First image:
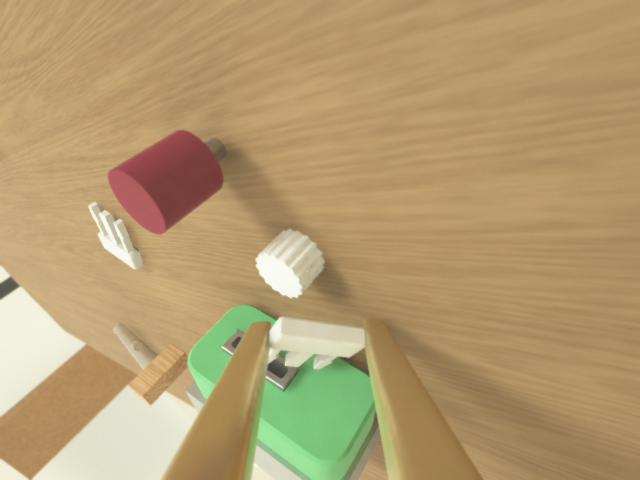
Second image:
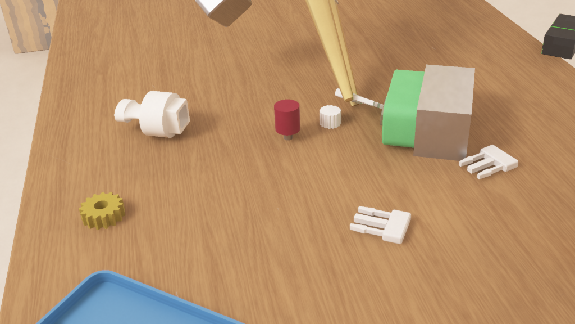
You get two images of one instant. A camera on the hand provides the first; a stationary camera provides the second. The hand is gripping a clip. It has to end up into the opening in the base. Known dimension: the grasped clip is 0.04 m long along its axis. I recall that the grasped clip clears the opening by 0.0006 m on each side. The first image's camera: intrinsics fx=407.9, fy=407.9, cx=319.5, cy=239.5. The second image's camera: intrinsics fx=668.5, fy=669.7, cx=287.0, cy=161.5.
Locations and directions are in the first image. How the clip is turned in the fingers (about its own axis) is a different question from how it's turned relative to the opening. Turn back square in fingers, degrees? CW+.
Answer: -2°

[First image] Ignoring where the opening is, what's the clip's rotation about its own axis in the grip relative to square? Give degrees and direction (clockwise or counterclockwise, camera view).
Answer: 2° clockwise

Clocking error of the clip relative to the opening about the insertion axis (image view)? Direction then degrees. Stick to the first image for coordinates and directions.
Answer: CCW 35 deg

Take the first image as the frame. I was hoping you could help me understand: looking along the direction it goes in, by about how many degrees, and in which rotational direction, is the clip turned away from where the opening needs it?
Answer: 35° counterclockwise

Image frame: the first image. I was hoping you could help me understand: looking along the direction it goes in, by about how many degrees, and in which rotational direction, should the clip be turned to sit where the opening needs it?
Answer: 35° clockwise

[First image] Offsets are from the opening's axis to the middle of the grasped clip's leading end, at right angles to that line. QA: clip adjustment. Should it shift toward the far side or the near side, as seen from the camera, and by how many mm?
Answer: Far side, 8.6 mm

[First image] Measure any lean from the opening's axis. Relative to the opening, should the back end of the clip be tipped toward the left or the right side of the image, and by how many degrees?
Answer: Toward the left side, 16 degrees

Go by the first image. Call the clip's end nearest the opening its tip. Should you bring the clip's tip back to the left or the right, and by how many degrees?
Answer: The right, 16°

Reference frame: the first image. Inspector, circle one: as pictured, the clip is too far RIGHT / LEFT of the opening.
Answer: Right

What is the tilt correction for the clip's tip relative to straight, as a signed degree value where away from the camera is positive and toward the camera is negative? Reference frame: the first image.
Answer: -17°

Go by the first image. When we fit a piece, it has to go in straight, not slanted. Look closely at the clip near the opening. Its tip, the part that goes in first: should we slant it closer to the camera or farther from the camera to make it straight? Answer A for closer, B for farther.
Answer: A
